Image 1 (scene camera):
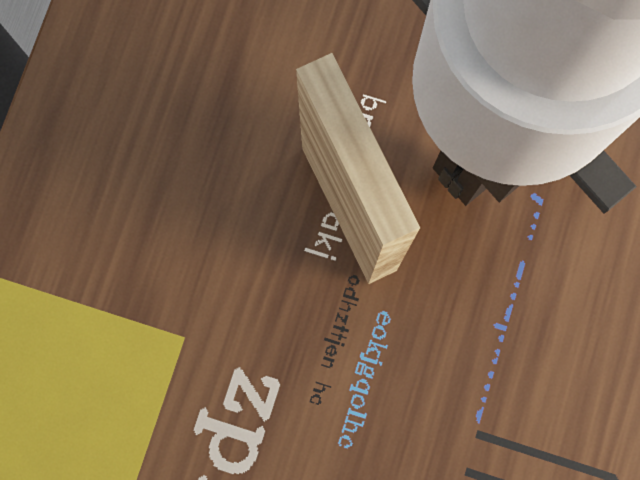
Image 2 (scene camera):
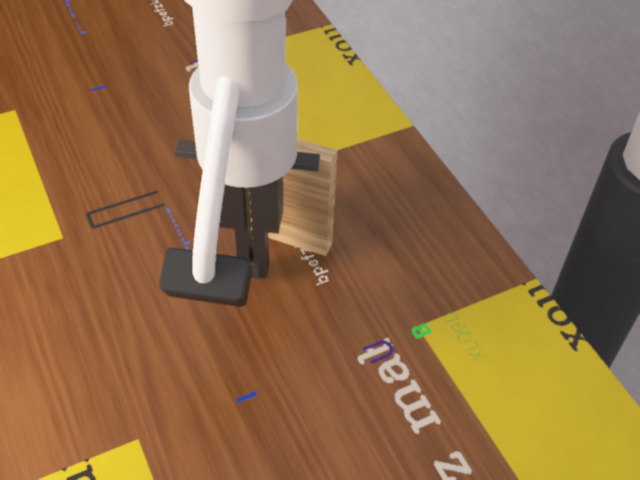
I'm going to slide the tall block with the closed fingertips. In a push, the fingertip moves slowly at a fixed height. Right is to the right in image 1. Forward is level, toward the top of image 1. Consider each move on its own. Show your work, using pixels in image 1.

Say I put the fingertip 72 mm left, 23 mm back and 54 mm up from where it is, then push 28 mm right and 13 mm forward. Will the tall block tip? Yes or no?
Center of mass: (352, 182)
Path: (295, 203) to (367, 170)
The push is 65 mm up, and the edge of the base is 7 mm past the center of mass.
Tipping takes table friction over about 0.1, and most tables have more.
Answer: Yes

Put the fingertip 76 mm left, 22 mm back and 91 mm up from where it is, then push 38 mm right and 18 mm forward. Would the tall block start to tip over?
Center of mass: (352, 182)
Path: (282, 179) to (388, 130)
The push is 102 mm up, and the edge of the base is 7 mm past the center of mass.
Tipping takes table friction over about 0.1, and most tables have more.
Answer: Yes.

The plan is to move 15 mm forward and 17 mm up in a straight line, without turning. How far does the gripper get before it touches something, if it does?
Path of the gripper's tip: (461, 177) to (466, 133)
Height above the table: 11 mm to 27 mm
Nothing is in the way.
Answer: All the way
